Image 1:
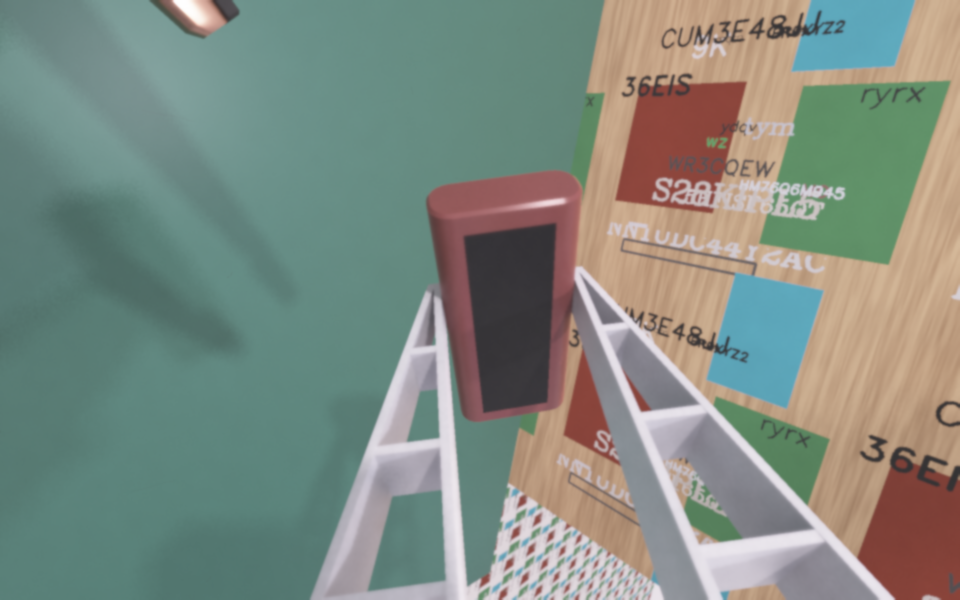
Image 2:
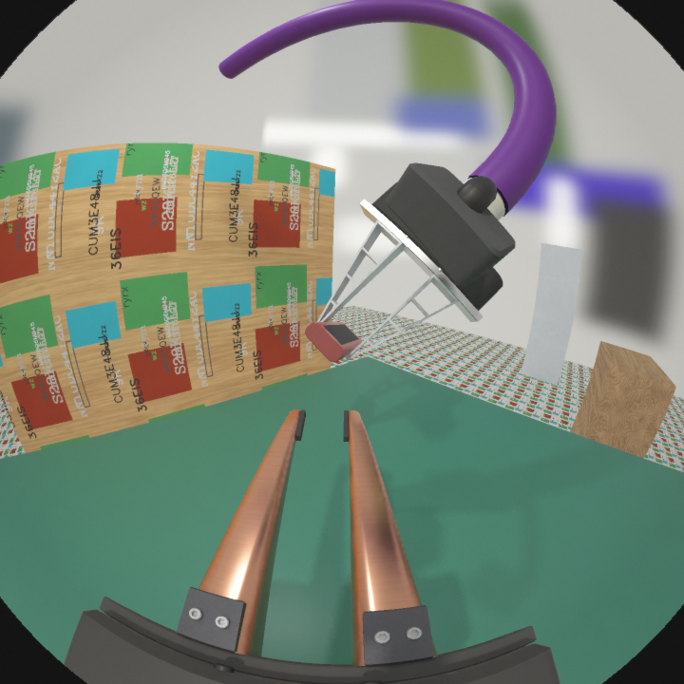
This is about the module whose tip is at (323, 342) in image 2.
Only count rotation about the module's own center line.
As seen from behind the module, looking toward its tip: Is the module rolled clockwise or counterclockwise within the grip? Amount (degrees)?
clockwise, 2.3°
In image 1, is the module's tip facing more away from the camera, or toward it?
toward
